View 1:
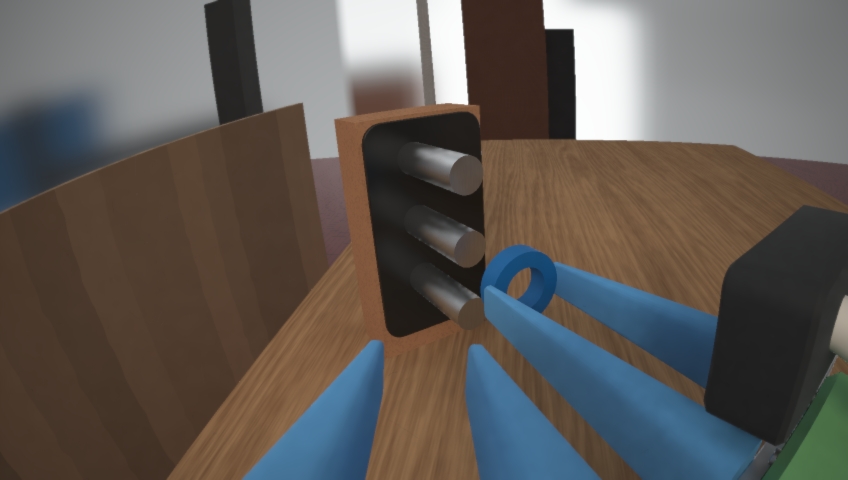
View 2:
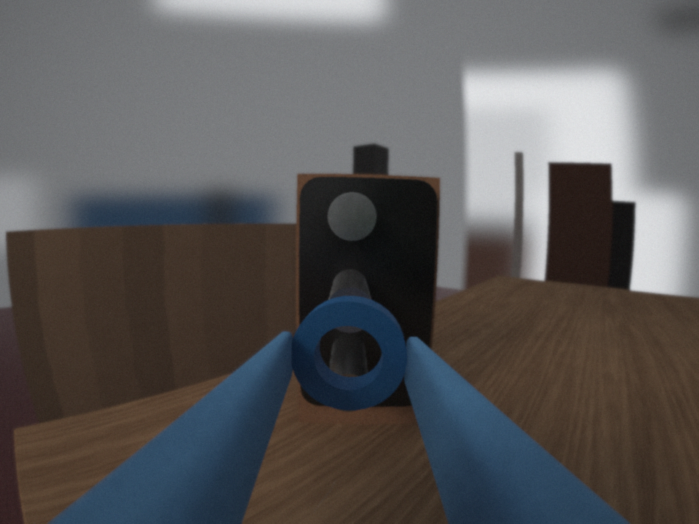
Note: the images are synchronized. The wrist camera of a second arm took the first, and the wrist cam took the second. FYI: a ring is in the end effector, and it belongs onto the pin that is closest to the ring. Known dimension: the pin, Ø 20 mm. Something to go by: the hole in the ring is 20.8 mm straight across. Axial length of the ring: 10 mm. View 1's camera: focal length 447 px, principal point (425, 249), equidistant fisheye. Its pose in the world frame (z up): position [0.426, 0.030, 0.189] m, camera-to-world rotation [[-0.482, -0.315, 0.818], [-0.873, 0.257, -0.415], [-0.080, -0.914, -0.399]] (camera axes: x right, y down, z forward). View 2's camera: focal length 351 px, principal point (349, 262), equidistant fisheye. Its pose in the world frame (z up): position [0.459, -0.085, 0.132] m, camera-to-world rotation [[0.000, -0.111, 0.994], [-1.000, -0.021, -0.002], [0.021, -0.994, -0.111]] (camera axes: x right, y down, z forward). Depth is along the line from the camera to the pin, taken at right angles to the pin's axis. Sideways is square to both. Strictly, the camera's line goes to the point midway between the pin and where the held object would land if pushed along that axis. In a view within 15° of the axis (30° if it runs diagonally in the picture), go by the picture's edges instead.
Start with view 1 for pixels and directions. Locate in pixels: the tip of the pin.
(470, 249)
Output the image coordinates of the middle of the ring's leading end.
(513, 281)
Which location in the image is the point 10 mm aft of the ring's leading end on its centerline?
(525, 289)
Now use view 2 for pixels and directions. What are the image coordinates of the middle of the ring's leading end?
(350, 348)
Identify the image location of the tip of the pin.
(350, 310)
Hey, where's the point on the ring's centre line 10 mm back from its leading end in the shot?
(348, 358)
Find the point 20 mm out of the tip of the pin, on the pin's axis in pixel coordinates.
(350, 323)
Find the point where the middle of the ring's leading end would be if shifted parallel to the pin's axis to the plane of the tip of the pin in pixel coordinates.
(350, 319)
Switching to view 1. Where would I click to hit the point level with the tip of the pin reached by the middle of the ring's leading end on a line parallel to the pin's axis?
(471, 256)
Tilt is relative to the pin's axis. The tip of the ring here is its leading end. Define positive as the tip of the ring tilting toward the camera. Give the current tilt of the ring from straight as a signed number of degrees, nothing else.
-5
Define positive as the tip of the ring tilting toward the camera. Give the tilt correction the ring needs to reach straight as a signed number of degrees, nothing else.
5
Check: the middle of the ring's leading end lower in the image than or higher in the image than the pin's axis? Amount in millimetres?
lower, 3.0 mm
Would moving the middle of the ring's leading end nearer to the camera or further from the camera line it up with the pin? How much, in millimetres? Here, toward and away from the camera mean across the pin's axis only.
nearer, 2.8 mm
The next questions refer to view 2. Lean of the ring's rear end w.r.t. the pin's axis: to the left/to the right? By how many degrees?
left, 5°
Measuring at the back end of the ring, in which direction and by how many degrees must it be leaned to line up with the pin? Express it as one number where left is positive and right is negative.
-5°
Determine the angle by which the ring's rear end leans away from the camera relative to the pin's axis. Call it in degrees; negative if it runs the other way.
-2
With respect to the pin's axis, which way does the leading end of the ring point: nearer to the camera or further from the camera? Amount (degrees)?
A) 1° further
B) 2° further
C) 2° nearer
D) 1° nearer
B
